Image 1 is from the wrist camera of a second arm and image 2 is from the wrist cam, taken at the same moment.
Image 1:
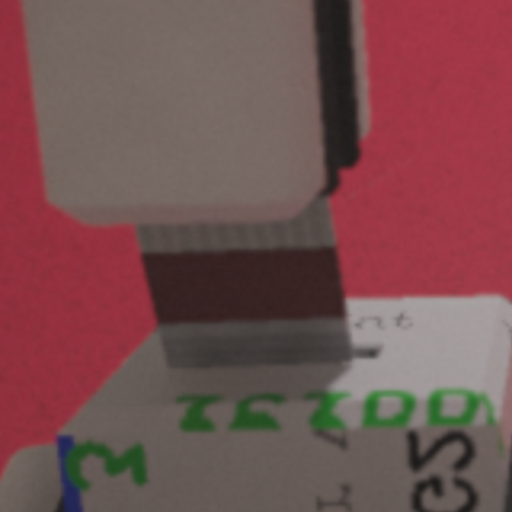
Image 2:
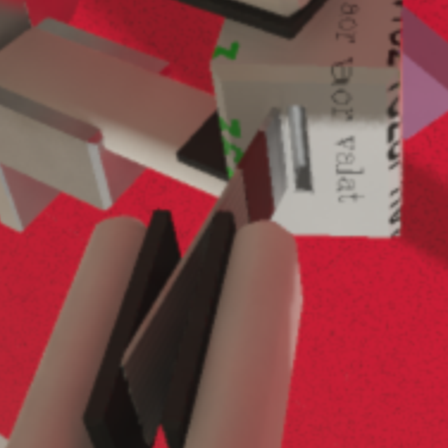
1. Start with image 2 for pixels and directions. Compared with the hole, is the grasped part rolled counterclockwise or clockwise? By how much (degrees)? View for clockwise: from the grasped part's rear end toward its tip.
0 deg
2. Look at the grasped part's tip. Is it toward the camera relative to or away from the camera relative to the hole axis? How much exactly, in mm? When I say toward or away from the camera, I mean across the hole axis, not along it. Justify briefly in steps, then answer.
Image 2: tip at [280, 148], hole at [299, 151]
Image 1: tip at [262, 361], hole at [281, 353]
Let g be the gap along the axis, d the offset away from image 2's camera, and s the offset to the right in image 2
s ≈ -2.4 mm
In image 2 it looks 0.0 mm out along the axis: 0.74 g + 0.68 d + 0.01 s = 0.0
In image 1 it looks -0.4 mm out along the axis: 0.92 g - 0.18 d + 0.34 s = -0.4
Solving: g = 0.4 mm, d = -0.4 mm
Answer: 0.4 mm toward
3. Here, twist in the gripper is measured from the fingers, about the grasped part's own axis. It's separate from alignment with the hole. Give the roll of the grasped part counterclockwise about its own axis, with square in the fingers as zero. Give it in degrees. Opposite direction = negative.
0
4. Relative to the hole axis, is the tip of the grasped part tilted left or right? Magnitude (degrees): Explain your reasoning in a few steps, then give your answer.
Tip at [280, 148]
30 mm back along its center line: [155, 370]
If it were straight, that would be at [231, 385]
The difference has a component of 78.6 px left
At about 10.7 px/mm, that's 78.6 / 10.7 = 7.3 mm
Its rear end leans asin(7.3 / 30) = 14° that way, so its tip points right
Answer: 14 deg right
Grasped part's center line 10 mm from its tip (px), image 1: [239, 247]
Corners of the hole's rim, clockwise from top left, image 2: [286, 107], [304, 108], [311, 192], [295, 191]
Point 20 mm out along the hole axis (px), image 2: [273, 294]
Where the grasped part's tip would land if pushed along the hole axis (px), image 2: [280, 146]
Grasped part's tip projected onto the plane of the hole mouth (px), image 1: [262, 365]
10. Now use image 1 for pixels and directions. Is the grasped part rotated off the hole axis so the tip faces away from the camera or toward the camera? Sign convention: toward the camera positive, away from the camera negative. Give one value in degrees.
-13
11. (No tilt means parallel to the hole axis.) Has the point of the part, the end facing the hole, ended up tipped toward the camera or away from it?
Away from it
